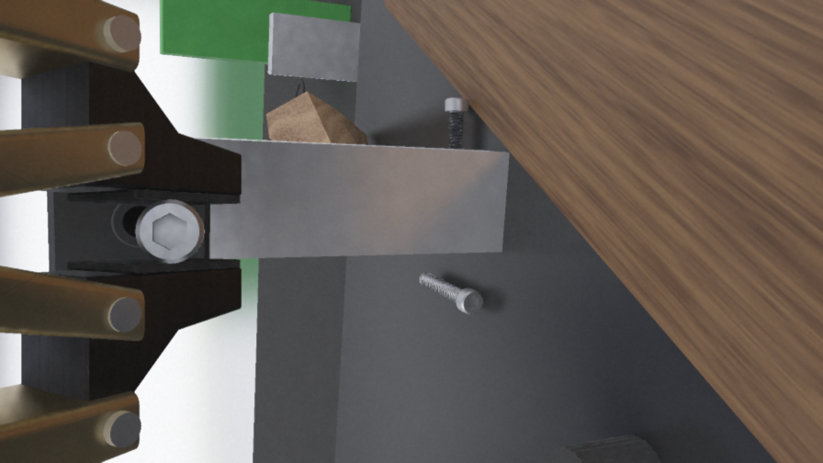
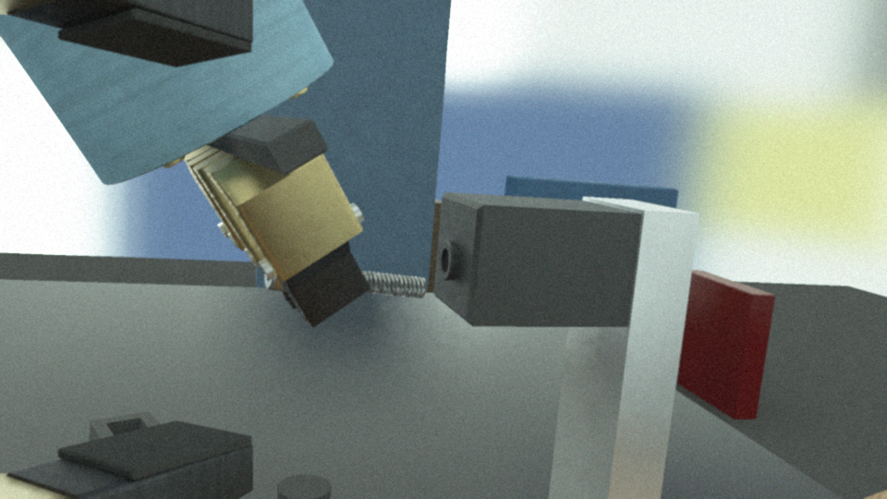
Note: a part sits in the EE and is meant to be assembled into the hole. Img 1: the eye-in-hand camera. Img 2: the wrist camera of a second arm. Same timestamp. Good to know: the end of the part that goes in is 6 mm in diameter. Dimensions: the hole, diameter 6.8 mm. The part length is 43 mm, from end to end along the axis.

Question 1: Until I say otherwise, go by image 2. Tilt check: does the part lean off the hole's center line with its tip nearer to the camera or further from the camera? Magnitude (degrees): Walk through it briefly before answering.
If it were straight, the part would be seen about 74° from end-on
It's seen about 64° from end-on
Its rear end leans 74 - 64 = 10° nearer to the camera, so its tip points further from the camera
Final answer: Further, 10°

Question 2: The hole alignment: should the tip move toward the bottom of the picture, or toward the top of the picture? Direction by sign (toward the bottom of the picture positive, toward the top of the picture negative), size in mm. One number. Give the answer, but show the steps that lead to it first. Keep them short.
Tip at (422, 288), hole at (444, 260)
Gap along the axis ≈ 5.4 mm
Pushed straight in, it lands at (441, 288)
Its miss has a component of 28.4 px toward the bottom of the picture
Scale that way ≈ 3.6 px/mm
Offset = 28.4 / 3.6 = 7.9 mm
Final answer: -7.9

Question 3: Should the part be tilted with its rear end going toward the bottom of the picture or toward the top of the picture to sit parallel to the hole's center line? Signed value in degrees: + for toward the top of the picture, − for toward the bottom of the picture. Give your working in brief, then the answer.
Tip at (422, 288)
10 mm back along its center line: (389, 284)
If it were straight, that would be at (387, 287)
The difference has a component of 3.0 px toward the top of the picture
At about 3.68 px/mm, that's 3.0 / 3.68 = 0.8 mm
Its rear end leans asin(0.8 / 10) = 5° that way, so its tip points toward the bottom of the picture
Final answer: -5

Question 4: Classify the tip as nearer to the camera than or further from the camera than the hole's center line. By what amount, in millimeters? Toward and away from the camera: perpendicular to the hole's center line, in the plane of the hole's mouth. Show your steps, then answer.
Tip at (422, 288), hole at (444, 260)
Gap along the axis ≈ 5.4 mm
Pushed straight in, it lands at (441, 288)
Its miss has a component of 3.1 px further from the camera
Scale that way ≈ 1.1 px/mm
Offset = 3.1 / 1.1 = 2.8 mm
Final answer: Further, 2.8 mm
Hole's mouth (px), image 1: (140, 221)
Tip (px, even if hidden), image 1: (183, 231)
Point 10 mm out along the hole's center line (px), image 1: (140, 229)
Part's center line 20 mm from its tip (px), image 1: (178, 231)
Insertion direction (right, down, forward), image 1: [-0.39, -0.16, 0.91]
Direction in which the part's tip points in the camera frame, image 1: [-0.29, 0.00, 0.96]
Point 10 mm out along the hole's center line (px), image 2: (410, 259)
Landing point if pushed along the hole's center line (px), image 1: (181, 227)

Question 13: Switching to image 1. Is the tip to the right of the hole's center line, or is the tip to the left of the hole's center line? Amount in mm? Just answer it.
Right, 8.2 mm

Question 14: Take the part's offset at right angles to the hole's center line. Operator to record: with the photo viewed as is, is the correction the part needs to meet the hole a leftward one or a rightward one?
Leftward
